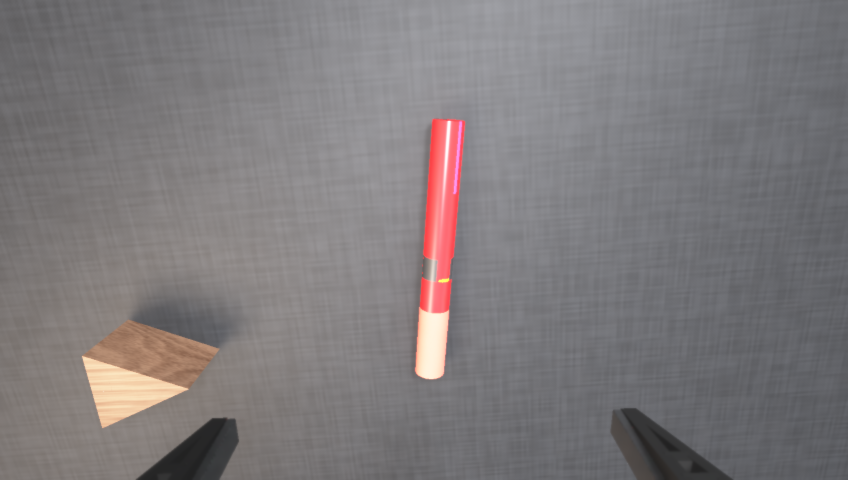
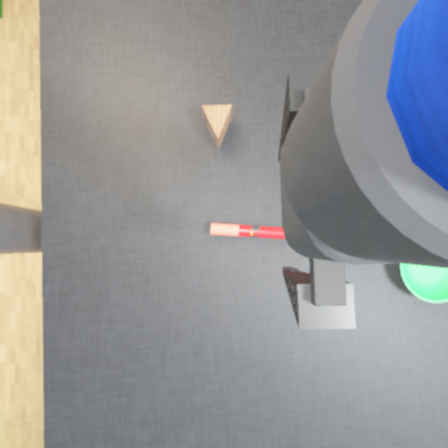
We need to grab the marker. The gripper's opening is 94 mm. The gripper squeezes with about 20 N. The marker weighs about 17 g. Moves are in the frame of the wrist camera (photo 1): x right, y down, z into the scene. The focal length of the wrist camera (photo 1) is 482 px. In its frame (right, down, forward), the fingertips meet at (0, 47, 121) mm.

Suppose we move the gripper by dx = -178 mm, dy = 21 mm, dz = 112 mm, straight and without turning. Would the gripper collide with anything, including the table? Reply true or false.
false

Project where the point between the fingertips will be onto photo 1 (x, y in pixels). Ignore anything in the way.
(56, 379)

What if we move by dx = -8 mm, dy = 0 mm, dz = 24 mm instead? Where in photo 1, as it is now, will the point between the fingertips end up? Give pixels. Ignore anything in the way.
(397, 393)

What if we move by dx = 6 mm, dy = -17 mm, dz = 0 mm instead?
(446, 358)

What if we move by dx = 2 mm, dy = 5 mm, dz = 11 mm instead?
(431, 428)

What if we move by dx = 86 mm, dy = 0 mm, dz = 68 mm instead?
(644, 358)

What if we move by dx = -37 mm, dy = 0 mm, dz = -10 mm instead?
(266, 441)

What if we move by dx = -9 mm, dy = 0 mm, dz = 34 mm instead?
(398, 384)

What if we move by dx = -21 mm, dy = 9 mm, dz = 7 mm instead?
(346, 447)
